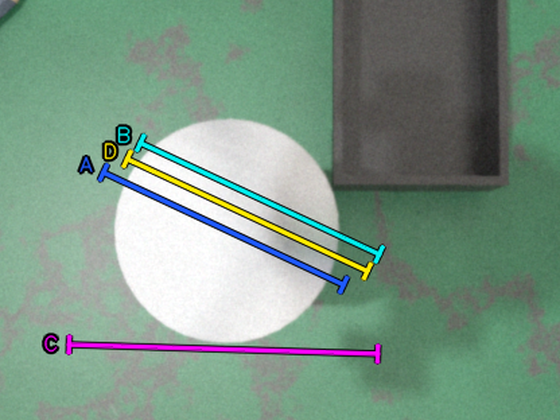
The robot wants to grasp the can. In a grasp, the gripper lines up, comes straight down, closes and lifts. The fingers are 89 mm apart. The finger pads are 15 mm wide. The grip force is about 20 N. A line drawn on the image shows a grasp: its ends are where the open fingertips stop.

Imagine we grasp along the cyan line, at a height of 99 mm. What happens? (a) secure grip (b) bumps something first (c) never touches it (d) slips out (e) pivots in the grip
a
